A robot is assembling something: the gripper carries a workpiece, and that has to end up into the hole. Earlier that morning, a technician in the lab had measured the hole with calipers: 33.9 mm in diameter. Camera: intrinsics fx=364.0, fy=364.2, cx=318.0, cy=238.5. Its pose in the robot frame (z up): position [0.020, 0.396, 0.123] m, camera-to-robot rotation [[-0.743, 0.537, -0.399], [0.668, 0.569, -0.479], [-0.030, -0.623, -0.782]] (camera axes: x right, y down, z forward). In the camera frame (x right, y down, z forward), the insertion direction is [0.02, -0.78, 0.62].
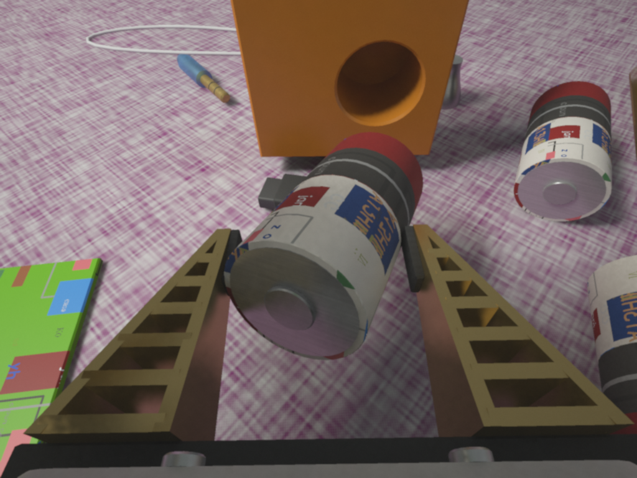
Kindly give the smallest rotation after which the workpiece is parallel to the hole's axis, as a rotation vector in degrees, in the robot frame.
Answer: [-11, 10, 22]

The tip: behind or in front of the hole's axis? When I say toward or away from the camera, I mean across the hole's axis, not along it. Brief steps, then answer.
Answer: Tip at [372, 180], hole at [379, 87]
Gap along the axis ≈ 47.1 mm
Pushed straight in, it lands at [363, 102]
Its miss has a component of 12.0 px away from the viewer
Scale that way ≈ 2.26 px/mm
Offset = 12.0 / 2.26 = 5.3 mm
Final answer: behind

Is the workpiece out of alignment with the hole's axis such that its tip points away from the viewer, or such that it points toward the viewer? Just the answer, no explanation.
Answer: away

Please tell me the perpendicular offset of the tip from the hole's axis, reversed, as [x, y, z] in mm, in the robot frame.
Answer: [-4.2, 3.9, 6.6]

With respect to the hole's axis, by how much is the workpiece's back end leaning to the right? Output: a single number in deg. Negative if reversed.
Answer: -18

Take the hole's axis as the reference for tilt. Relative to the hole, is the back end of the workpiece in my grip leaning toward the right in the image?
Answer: No

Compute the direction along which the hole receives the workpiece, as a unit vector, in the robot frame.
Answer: [-0.68, -0.73, 0.00]

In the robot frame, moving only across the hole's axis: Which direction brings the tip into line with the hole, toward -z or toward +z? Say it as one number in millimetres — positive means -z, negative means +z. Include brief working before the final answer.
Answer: Move to the right ≈ 6.9 mm, along [-0.72, 0.67, 0.21]
Move away from the viewer ≈ -5.3 mm, along [-0.15, 0.14, -0.98]
z: 6.9 × 0.21 + -5.3 × -0.98 = 6.6 mm
Final answer: -6.6
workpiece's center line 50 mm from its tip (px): [312, 273]
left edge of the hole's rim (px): [337, 96]
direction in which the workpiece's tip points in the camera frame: [0.39, -0.55, 0.74]
